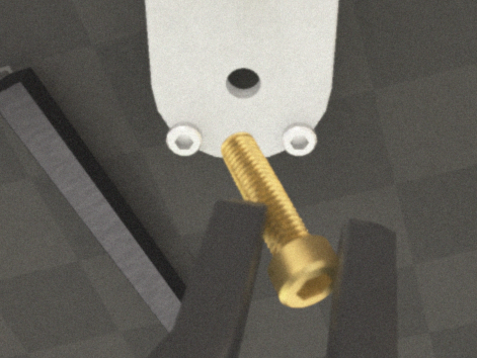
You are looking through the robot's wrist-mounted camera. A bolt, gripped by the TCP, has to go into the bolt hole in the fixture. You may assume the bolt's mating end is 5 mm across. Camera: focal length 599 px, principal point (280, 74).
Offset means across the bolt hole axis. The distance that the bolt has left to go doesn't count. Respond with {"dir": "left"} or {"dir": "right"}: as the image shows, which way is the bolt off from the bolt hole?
{"dir": "left"}
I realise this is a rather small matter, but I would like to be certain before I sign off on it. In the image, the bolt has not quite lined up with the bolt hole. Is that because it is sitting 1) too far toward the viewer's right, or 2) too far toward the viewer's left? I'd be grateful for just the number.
2
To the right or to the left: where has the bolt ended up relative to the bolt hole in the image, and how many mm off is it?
To the left, 0.7 mm
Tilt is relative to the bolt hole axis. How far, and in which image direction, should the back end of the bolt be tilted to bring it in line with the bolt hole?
22° to the left
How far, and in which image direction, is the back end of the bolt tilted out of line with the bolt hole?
22° to the right
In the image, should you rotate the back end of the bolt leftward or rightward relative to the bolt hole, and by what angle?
Leftward, 22°
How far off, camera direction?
4.2 mm too close to the camera.
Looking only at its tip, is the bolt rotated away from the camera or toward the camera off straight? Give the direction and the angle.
Toward the camera, 10°
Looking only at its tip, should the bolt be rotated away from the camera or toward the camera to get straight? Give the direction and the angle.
Away from the camera, 10°
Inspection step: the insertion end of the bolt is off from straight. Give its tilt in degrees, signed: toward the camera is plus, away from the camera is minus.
10°
